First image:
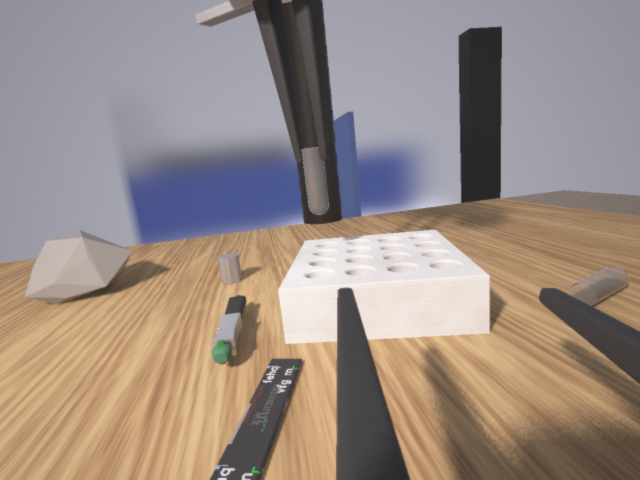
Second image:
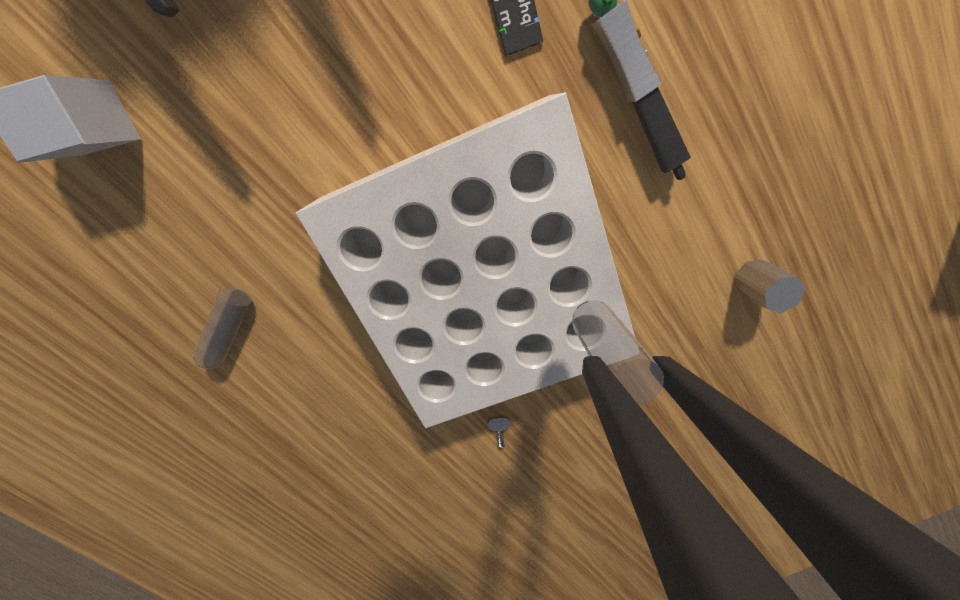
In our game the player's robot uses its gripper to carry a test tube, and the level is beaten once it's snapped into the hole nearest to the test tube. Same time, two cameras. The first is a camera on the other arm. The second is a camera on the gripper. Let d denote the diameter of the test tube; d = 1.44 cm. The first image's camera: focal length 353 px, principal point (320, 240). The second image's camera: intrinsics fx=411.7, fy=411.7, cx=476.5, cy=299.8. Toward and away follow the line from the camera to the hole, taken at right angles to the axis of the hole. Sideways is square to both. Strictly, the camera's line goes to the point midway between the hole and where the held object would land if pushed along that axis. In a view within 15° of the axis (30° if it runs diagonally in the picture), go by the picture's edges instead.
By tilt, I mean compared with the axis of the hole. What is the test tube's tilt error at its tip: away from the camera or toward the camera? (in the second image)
The tip is off by 3° away from the camera.

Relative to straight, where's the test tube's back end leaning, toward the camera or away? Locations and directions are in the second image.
It's leaning toward the camera.
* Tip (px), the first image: (319, 214)
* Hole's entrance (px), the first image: (324, 252)
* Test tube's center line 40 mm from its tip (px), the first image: (313, 156)
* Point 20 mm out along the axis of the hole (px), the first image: (322, 225)
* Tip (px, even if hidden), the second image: (588, 312)
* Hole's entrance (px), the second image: (569, 286)
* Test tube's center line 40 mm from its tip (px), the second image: (627, 371)
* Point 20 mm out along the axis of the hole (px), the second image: (582, 307)
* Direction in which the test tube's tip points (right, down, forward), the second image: [-0.02, -0.37, 0.93]
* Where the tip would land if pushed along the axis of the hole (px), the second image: (569, 282)
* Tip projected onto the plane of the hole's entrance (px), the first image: (323, 252)

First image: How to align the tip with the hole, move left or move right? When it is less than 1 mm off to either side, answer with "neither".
neither
